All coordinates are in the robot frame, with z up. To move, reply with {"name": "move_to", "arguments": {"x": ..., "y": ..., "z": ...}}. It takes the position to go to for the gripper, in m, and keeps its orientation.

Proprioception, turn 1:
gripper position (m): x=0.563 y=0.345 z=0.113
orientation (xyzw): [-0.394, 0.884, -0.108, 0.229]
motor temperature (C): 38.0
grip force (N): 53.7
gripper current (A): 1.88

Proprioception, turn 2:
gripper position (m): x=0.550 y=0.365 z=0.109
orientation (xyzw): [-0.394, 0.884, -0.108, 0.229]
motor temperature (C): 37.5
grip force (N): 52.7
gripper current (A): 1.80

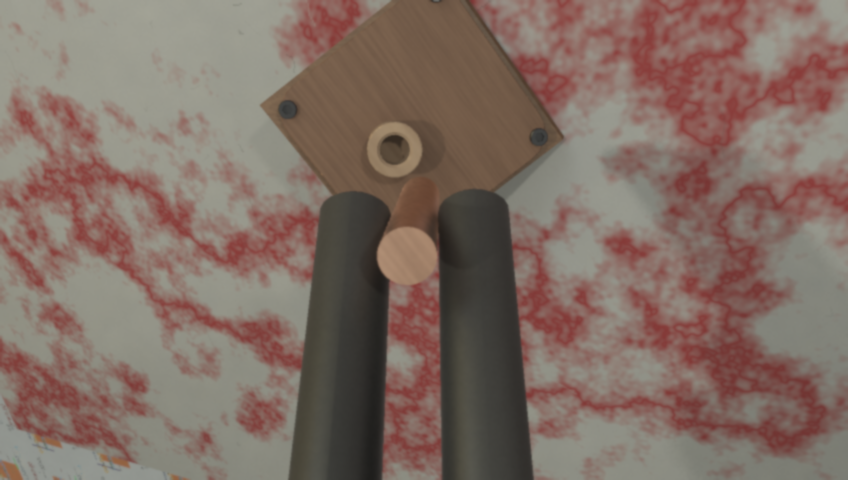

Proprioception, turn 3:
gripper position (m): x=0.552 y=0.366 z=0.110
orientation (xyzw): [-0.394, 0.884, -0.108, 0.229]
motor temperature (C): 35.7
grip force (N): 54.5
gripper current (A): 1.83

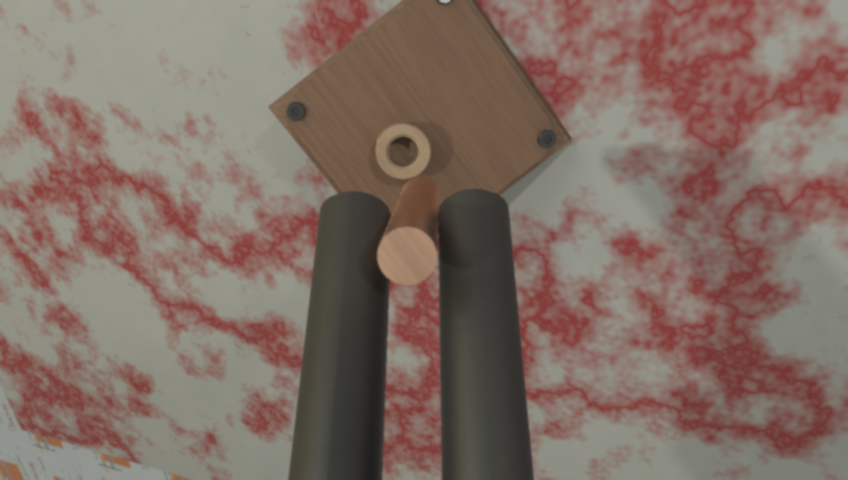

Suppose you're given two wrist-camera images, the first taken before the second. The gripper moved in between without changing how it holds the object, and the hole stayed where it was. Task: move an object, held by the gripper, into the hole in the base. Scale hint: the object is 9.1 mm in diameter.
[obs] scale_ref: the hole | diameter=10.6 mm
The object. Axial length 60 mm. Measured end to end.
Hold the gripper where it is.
{"name": "move_to", "arguments": {"x": 0.552, "y": 0.366, "z": 0.110}}
